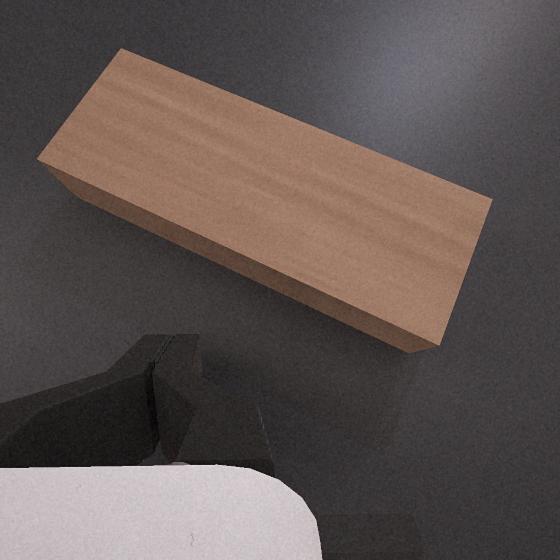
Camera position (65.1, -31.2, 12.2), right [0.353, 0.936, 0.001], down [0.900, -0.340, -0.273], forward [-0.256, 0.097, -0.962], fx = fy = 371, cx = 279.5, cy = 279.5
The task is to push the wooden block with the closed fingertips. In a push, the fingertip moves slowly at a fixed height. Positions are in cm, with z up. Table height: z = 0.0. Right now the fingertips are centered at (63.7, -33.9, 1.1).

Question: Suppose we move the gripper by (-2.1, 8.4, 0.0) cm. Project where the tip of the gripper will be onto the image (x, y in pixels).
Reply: (401, 216)

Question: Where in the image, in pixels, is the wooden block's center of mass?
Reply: (262, 198)

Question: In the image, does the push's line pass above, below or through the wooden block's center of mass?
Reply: Below it

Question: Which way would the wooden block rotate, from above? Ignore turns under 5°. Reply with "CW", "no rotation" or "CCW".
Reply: CCW

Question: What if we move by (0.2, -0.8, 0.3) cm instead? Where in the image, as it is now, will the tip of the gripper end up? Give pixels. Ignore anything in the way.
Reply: (147, 387)
